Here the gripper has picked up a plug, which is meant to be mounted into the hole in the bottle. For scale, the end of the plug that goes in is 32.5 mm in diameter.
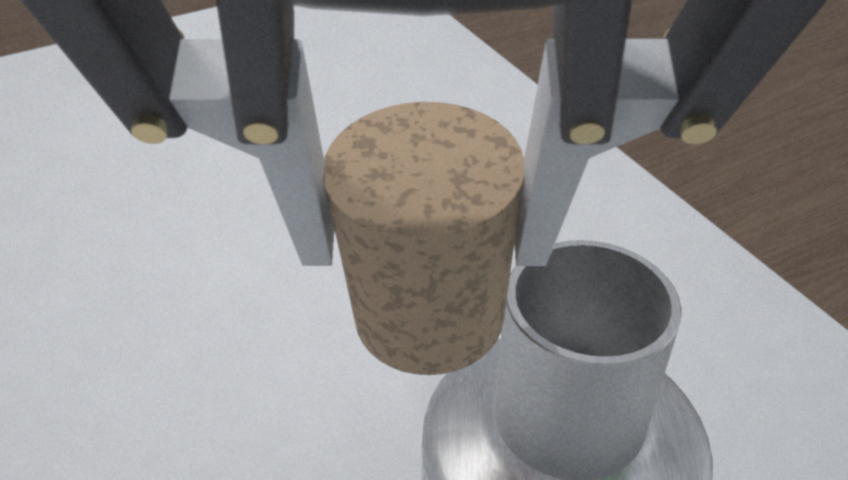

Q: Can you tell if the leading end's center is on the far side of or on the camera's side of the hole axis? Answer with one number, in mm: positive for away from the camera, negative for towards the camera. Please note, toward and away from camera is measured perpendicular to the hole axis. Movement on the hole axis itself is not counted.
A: -12.6
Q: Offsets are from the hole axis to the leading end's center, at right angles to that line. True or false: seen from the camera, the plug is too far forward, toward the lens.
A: True
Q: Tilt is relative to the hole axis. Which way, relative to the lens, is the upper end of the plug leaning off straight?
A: Toward the lens
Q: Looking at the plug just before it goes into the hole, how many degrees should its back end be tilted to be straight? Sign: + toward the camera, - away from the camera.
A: -4.9°
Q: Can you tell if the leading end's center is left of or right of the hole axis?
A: Left
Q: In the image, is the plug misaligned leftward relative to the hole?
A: Yes
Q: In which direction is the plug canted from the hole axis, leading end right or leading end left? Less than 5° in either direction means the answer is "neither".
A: neither
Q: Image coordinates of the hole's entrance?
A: [592, 297]
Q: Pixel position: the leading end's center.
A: [429, 312]
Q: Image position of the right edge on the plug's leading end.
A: [503, 320]
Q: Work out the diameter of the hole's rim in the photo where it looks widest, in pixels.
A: 158 px
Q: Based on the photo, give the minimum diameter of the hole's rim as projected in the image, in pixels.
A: 108 px
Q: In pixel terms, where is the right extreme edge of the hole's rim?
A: [671, 305]
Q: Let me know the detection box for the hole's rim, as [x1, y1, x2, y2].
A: [515, 245, 671, 356]
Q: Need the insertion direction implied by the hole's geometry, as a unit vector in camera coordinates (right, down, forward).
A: [0.00, 0.74, 0.67]
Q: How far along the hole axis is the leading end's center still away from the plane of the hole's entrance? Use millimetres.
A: 2.9 mm
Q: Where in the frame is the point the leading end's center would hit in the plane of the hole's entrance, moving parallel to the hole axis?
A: [429, 322]
